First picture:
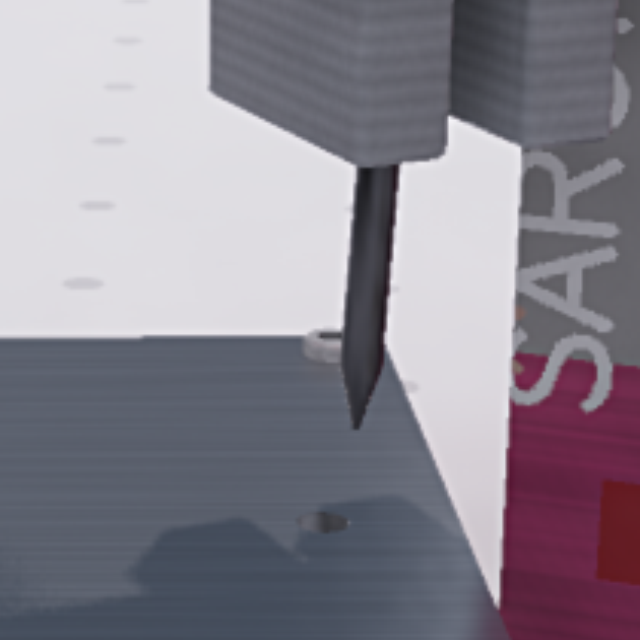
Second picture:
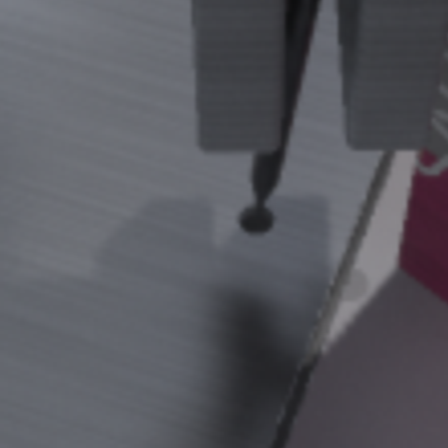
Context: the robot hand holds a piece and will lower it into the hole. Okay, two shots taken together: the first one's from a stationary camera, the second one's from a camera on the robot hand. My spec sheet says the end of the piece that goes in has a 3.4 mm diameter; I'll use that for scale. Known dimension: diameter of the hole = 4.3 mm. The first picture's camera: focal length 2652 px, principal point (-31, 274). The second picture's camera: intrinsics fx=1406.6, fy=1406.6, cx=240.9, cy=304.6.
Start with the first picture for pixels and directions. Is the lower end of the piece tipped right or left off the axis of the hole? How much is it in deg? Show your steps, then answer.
Lower end at (355, 429)
10 mm back along its center line: (366, 302)
If it were straight, that would be at (359, 307)
The difference has a component of 6.9 px right
At about 13.07 px/mm, that's 6.9 / 13.07 = 0.5 mm
Its back end leans asin(0.5 / 10) = 3° that way, so its lower end points left
=> Left, 3°
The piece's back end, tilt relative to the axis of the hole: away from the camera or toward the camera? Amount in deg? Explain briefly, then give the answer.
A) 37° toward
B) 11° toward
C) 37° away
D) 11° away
If it were straight, the piece would be seen about 70° from end-on
It's seen about 81° from end-on
Its back end leans 81 - 70 = 11° away from the camera, so its lower end points toward the camera
=> D
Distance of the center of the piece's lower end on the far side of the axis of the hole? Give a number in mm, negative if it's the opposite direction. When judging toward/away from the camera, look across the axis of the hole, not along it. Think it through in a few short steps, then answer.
The first picture: lower end at (355, 429), hole at (323, 522)
The second picture: lower end at (258, 207), hole at (256, 219)
Let g be the gap along the axis, d the offset away from the first picture's camera, and s the offset to the right in the first picture
s ≈ 2.3 mm
In the first picture it looks 7.3 mm out along the axis: 0.93 g + 0.38 d = 7.3
In the second picture it looks 1.3 mm out along the axis: 0.55 g + 0.75 d - 0.37 s = 1.3
Solving: g = 9.5 mm, d = -4.1 mm
=> -4.1
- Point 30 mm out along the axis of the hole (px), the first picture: (333, 162)
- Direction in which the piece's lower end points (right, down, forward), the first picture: [-0.07, 0.99, 0.11]
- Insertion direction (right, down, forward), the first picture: [0.01, 0.96, 0.29]
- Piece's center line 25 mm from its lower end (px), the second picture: (295, 36)
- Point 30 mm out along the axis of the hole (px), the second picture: (258, 55)
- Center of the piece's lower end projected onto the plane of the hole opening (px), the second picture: (257, 253)
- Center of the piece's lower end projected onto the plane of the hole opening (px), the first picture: (351, 543)
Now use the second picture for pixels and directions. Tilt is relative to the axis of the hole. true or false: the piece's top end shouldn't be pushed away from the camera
true
